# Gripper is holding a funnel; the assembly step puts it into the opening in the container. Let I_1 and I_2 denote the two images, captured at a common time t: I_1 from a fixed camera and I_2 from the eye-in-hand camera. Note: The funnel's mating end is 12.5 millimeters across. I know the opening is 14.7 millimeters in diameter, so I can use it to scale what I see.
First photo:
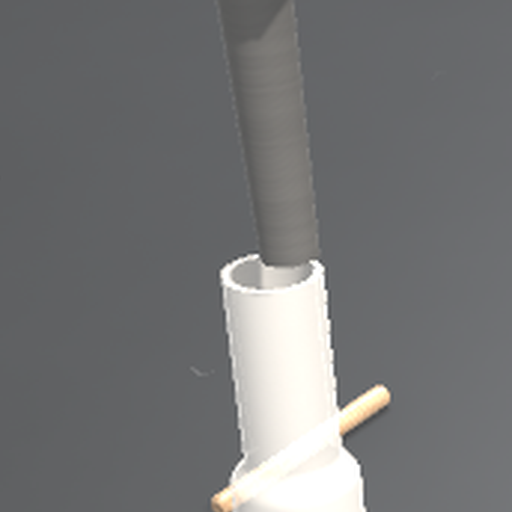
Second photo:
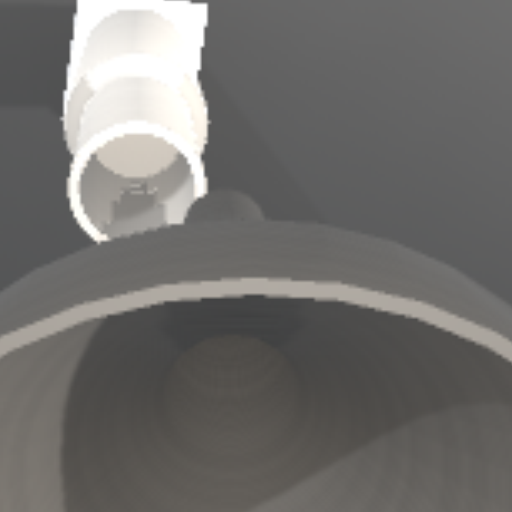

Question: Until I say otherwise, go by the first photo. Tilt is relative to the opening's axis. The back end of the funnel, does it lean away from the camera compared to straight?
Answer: Yes
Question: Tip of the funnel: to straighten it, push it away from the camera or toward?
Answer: Away
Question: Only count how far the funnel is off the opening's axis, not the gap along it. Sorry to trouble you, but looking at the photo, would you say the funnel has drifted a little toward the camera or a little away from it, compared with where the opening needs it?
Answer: toward
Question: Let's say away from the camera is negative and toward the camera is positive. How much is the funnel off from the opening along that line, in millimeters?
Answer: +10 mm
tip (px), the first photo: (290, 257)
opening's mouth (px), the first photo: (272, 272)
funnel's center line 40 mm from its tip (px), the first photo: (258, 26)
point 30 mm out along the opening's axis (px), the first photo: (253, 109)
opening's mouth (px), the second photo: (137, 189)
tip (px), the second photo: (224, 228)
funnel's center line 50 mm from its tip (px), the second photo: (231, 397)
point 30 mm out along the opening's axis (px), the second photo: (138, 264)
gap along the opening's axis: 7 mm
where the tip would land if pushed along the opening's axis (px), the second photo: (219, 212)
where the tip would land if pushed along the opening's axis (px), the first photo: (294, 294)
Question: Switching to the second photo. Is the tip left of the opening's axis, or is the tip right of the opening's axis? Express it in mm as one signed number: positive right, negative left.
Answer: 10
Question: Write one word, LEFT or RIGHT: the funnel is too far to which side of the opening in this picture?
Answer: RIGHT
